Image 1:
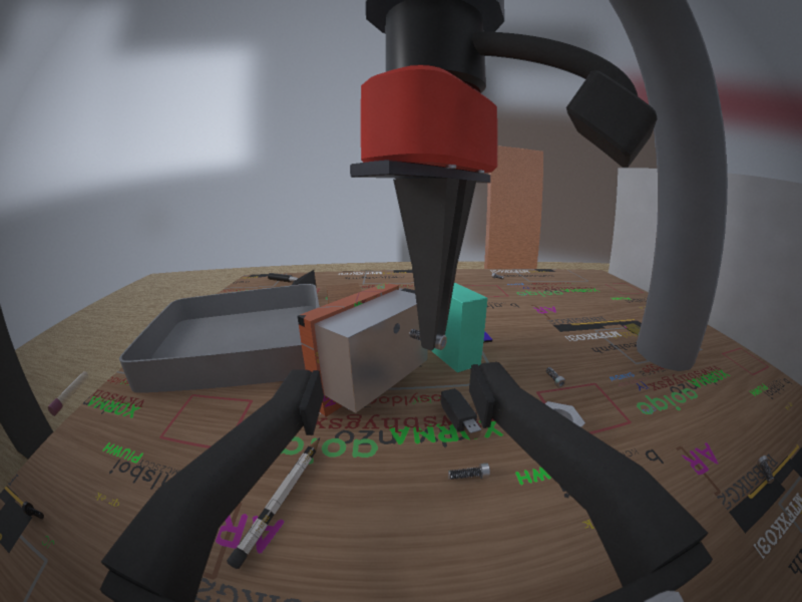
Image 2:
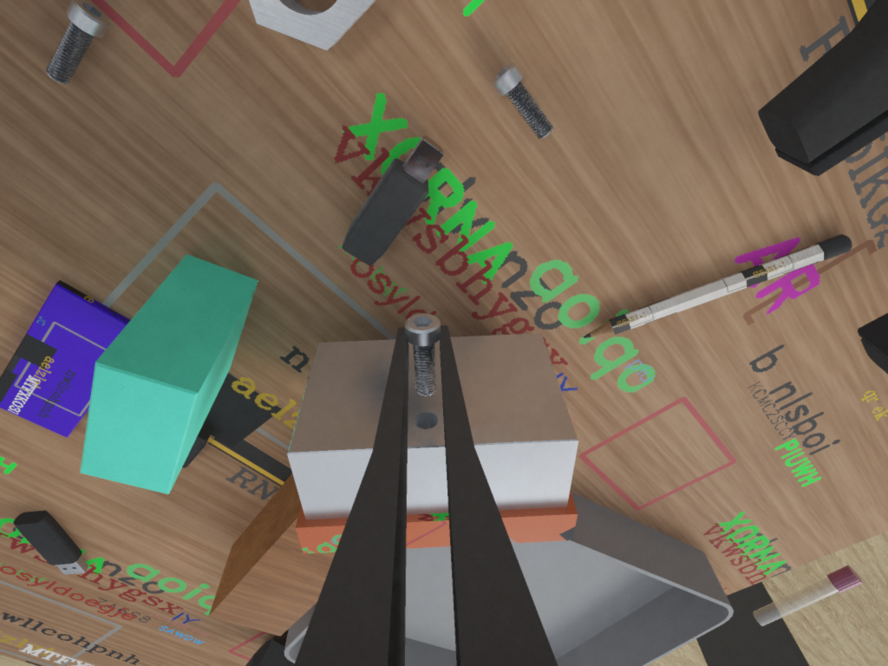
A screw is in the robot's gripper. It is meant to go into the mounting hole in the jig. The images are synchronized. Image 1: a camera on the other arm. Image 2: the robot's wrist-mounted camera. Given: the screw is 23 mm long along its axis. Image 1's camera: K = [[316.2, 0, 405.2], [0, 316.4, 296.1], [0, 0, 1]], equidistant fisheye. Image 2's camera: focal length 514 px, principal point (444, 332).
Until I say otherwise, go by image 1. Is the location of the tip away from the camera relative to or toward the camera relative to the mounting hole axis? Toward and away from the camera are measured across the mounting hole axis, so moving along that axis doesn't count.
toward
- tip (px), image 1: (411, 333)
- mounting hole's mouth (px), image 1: (396, 328)
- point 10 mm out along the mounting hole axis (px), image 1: (409, 332)
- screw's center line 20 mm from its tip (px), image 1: (438, 341)
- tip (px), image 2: (426, 389)
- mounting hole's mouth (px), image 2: (426, 420)
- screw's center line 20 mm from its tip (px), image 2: (423, 332)
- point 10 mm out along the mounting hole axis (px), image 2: (424, 395)
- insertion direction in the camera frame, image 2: [0.02, 0.82, 0.57]
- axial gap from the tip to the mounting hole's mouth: 12.6 mm
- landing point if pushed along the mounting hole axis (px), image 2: (428, 421)
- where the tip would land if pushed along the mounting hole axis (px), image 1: (396, 328)
